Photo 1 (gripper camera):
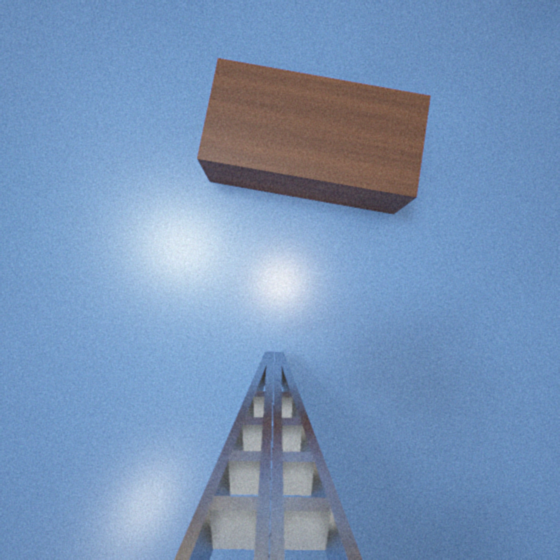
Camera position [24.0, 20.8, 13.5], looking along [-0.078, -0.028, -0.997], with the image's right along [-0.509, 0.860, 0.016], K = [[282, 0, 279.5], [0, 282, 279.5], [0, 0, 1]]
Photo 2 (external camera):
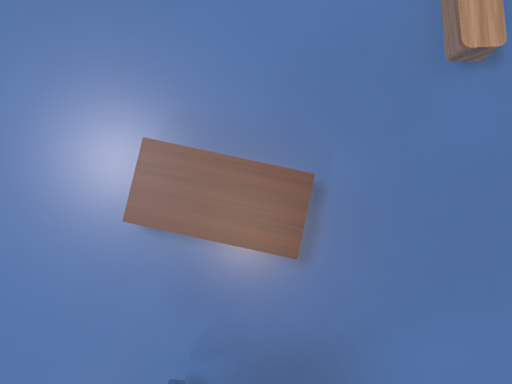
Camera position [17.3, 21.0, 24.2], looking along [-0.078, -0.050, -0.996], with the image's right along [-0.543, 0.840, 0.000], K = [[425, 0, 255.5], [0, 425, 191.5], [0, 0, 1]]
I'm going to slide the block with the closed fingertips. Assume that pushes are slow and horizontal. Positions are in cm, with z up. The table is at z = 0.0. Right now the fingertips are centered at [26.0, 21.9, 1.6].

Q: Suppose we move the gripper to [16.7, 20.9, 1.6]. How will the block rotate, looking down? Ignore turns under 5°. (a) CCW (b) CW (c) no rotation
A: a

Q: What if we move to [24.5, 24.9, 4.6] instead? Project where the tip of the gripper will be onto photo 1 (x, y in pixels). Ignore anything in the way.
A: [383, 385]

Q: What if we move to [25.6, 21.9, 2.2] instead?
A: [279, 352]

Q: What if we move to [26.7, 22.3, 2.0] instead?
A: [273, 382]

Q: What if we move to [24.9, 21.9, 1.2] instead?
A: [287, 334]

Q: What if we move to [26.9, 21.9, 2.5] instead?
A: [261, 384]
